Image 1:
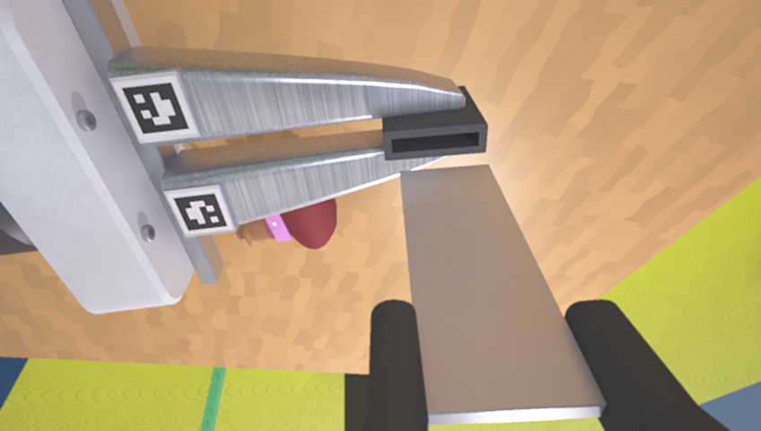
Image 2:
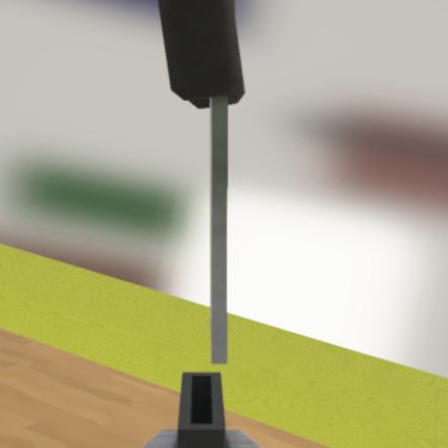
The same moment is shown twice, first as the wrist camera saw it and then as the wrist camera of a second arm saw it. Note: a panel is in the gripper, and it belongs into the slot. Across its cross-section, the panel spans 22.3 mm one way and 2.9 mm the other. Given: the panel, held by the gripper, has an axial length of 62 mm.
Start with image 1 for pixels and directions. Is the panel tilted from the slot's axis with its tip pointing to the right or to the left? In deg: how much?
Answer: 0°
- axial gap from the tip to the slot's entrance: 10.6 mm
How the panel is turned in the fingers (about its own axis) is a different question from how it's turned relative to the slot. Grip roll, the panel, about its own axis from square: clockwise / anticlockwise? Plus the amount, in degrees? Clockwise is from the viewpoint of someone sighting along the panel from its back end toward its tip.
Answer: 5° anticlockwise
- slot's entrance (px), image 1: (435, 142)
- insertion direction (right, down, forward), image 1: [-0.01, -0.58, 0.81]
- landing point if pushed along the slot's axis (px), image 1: (438, 153)
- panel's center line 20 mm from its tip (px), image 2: (217, 245)
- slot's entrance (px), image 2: (201, 397)
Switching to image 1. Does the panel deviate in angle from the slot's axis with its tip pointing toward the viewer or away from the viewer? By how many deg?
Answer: 0°
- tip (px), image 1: (443, 172)
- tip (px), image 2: (217, 344)
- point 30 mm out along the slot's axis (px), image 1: (453, 204)
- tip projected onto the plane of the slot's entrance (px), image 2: (217, 395)
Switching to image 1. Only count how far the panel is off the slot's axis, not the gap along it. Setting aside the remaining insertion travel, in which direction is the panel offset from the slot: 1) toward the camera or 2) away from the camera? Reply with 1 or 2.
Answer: 2
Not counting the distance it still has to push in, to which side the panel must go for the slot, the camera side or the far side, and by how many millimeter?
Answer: To the camera side, 3.3 mm.
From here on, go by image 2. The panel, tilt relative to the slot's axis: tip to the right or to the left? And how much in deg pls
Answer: 0°
